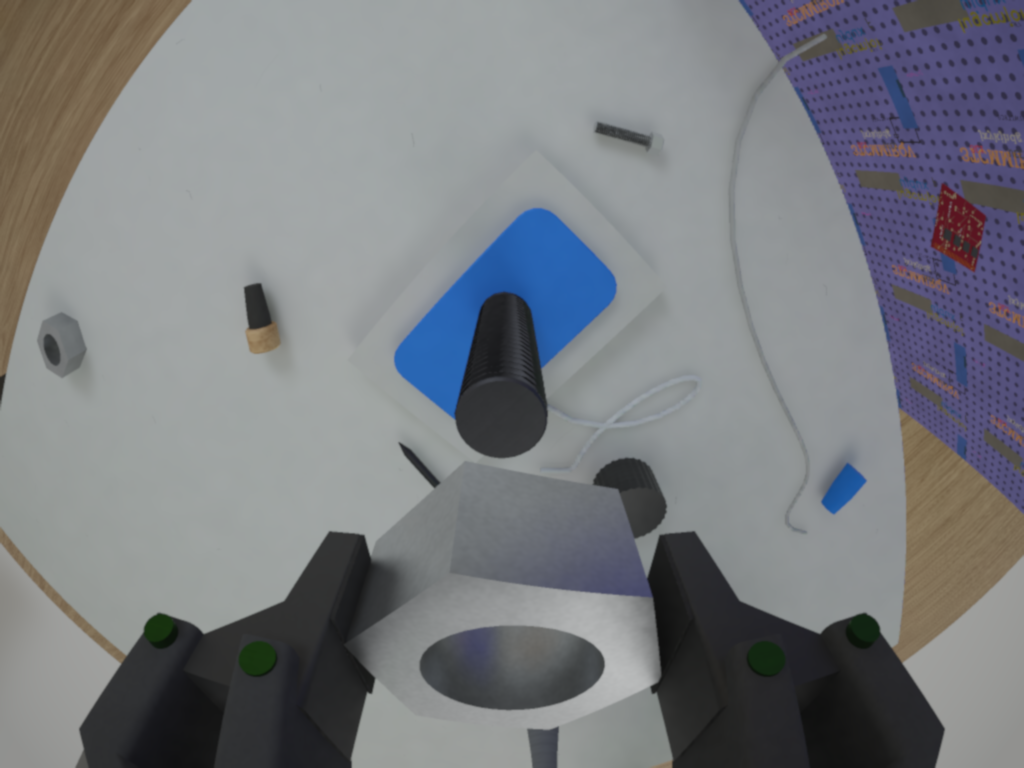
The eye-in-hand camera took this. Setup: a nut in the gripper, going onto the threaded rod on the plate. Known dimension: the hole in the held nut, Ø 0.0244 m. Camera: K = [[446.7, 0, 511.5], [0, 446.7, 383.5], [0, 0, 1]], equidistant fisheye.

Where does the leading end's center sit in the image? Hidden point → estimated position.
(511,566)
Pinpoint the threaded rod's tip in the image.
(501,421)
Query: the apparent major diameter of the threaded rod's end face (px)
88
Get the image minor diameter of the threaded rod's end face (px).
76
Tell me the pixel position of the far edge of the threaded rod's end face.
(500,457)
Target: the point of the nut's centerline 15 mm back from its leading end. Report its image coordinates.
(511,642)
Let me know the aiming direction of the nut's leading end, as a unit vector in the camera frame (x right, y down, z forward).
[-0.01, -0.41, 0.91]
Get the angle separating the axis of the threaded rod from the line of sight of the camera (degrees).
29
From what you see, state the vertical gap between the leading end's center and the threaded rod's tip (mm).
46
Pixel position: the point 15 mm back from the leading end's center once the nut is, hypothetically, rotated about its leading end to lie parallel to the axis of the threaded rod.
(511,642)
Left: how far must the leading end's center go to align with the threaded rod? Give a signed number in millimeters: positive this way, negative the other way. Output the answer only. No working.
+2
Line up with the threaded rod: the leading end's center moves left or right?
left
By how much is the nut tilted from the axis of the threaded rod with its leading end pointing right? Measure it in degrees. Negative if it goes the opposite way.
0
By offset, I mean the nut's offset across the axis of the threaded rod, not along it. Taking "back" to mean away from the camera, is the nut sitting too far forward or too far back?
too far back
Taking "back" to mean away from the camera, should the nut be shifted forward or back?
forward
